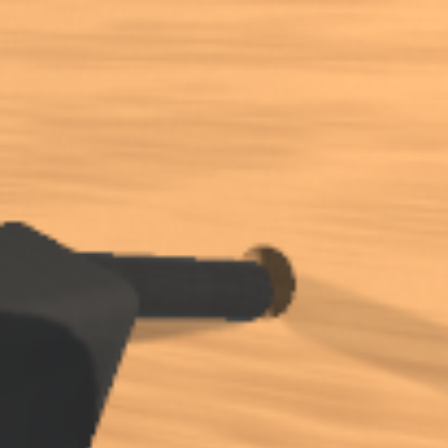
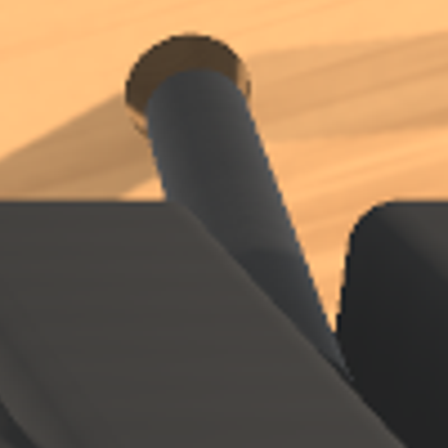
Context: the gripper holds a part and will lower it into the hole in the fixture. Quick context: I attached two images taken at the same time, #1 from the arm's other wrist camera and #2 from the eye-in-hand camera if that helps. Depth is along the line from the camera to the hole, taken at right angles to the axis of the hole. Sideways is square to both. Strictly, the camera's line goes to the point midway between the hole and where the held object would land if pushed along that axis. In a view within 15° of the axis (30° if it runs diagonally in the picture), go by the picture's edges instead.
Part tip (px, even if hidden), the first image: (254, 291)
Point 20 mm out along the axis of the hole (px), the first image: (76, 292)
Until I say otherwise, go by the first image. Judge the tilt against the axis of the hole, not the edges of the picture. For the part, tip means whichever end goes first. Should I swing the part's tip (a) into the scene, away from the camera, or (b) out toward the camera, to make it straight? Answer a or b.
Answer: a
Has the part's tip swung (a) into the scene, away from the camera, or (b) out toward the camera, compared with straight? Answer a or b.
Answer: b
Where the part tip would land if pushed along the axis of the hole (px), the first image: (264, 290)
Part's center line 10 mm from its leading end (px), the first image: (157, 287)
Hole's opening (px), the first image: (264, 282)
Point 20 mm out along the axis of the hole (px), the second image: (275, 258)
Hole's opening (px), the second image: (187, 91)
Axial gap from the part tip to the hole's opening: 1 mm
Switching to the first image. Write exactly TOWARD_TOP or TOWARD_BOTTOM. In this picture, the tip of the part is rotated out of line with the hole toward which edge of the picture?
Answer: TOWARD_BOTTOM
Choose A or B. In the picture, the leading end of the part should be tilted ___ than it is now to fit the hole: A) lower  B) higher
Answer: B
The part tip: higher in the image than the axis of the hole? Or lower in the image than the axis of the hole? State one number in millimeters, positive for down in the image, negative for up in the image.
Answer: 1
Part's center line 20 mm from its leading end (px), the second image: (244, 266)
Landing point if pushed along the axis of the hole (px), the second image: (190, 104)
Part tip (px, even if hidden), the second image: (195, 112)
